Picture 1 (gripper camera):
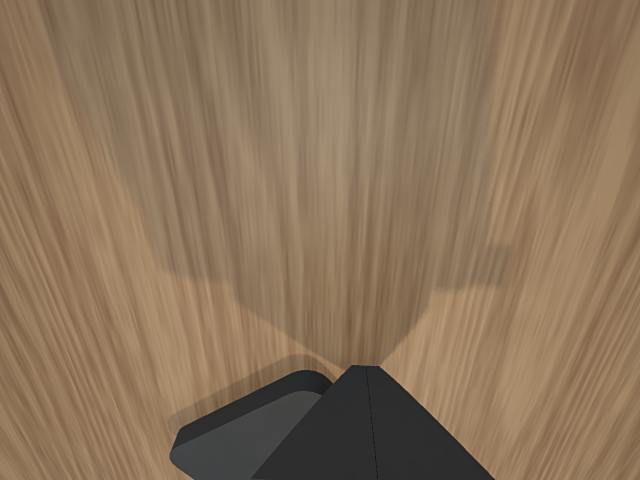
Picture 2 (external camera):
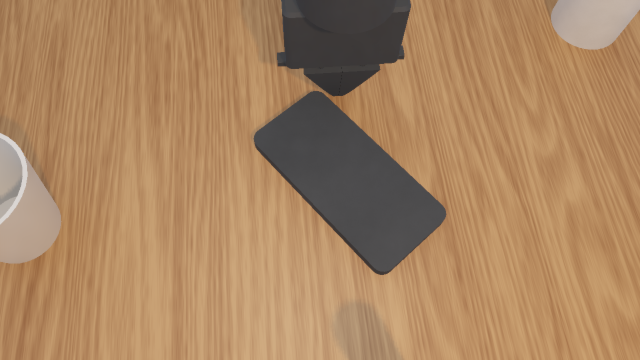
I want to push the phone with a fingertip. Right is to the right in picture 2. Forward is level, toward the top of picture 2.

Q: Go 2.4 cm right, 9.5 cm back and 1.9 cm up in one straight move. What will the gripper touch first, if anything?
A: The phone
